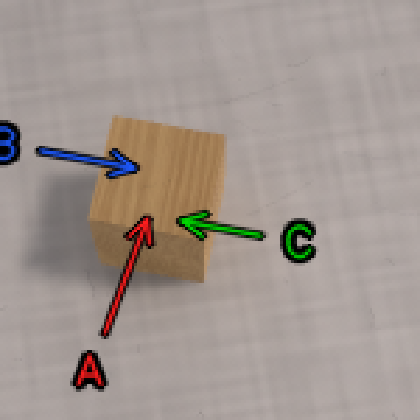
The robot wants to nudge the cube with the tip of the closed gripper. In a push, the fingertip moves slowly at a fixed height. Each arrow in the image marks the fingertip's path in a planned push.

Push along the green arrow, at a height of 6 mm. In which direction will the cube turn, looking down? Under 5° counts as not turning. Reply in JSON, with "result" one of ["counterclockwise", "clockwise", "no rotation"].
{"result": "no rotation"}

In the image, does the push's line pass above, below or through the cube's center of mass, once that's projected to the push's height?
Through it

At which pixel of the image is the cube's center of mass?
(160, 202)

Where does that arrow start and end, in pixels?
From (260, 235) to (182, 221)
